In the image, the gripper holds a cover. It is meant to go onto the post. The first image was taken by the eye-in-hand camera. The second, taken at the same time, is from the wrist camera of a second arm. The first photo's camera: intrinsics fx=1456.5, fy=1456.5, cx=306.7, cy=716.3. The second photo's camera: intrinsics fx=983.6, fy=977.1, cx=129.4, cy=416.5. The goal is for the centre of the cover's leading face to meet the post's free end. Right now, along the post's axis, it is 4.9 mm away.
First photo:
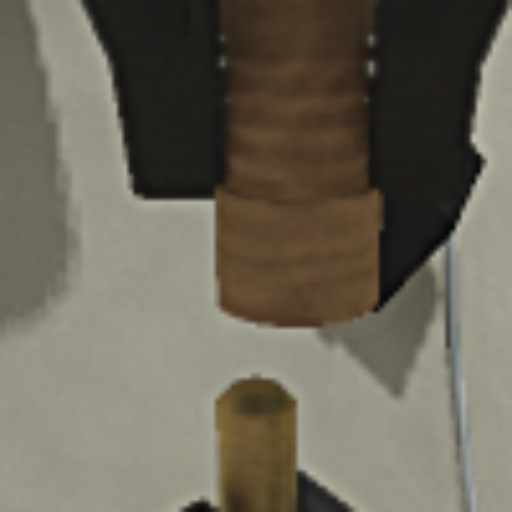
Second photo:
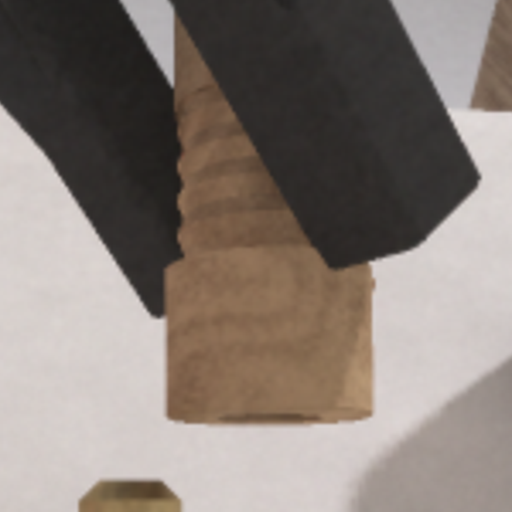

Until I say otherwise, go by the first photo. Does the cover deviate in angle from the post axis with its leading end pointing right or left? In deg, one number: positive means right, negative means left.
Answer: 0
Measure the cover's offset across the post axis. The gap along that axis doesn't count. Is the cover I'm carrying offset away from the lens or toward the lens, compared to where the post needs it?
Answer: It's offset away from the lens.
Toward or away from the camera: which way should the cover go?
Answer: Toward the camera
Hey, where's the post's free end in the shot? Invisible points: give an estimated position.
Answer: (255, 385)
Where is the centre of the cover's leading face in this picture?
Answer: (297, 303)
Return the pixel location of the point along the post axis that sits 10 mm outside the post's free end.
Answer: (254, 282)
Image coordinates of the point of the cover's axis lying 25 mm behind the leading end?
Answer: (297, 32)
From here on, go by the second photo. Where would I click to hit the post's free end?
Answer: (129, 479)
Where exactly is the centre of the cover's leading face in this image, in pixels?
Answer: (268, 418)
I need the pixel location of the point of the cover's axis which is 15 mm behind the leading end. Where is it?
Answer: (266, 233)
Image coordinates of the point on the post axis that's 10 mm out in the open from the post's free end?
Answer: (129, 350)
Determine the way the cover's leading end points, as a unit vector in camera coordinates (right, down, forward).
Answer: [0.00, 1.00, -0.08]
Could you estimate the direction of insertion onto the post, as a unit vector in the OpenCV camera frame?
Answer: [0.00, 1.00, -0.08]
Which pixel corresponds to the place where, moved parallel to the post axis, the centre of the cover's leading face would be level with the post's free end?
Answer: (268, 480)
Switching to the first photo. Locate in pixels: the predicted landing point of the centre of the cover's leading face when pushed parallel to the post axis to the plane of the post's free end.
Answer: (297, 350)
